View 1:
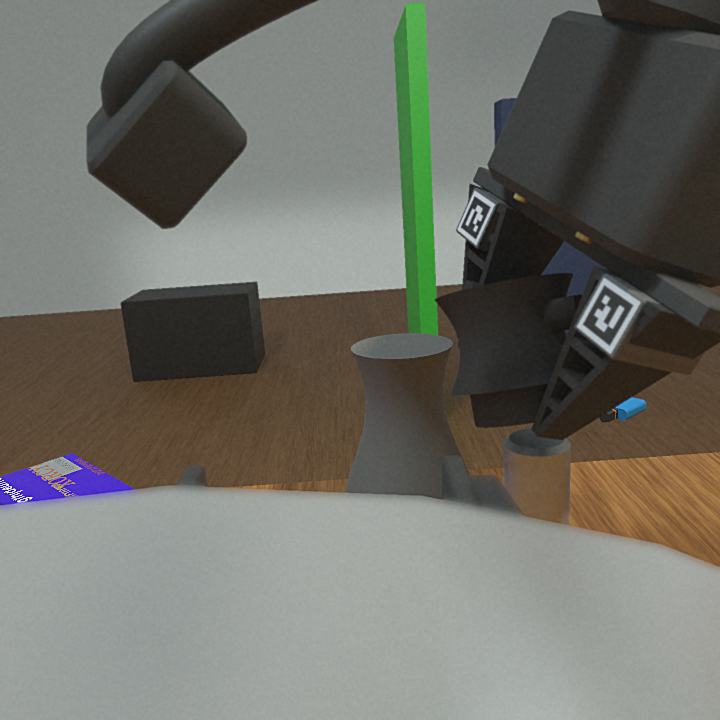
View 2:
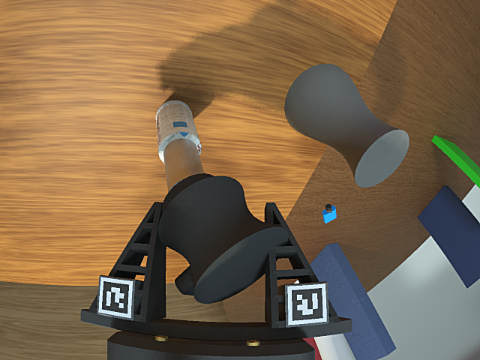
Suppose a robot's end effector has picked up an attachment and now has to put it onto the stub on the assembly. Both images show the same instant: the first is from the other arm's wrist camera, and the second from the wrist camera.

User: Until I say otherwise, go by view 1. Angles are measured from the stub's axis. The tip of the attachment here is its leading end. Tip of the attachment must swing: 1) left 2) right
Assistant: 1
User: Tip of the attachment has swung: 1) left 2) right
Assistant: 2
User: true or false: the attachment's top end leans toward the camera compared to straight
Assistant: false
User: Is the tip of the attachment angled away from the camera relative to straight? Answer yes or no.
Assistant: no
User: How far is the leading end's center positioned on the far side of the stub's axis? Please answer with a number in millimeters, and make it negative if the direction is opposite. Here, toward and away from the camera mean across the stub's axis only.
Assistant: -1.4
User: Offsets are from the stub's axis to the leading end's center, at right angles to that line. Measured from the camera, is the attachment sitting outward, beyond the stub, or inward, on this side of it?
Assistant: Inward
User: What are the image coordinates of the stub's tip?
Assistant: (536, 437)
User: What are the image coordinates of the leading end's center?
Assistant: (525, 418)
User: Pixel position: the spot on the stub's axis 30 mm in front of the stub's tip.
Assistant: (536, 351)
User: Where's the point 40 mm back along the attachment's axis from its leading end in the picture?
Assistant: (504, 300)
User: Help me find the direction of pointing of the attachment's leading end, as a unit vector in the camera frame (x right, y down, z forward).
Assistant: [0.17, 0.99, -0.02]
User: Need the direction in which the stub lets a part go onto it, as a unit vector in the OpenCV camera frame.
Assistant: [0.07, 0.96, 0.26]
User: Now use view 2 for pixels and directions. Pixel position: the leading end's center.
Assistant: (192, 201)
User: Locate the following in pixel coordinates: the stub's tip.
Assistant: (189, 196)
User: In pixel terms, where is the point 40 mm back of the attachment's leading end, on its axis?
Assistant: (238, 261)
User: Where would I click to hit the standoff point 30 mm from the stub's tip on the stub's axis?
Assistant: (201, 243)
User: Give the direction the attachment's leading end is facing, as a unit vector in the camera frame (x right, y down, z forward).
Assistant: [-0.57, -0.57, 0.59]
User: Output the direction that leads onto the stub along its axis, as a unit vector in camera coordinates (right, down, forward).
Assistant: [-0.30, -0.67, 0.68]
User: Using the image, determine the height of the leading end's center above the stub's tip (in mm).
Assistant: 7.3 mm
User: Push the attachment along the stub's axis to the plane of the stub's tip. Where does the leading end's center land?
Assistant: (190, 190)
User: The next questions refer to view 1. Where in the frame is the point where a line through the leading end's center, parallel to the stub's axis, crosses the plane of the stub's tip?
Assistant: (525, 439)
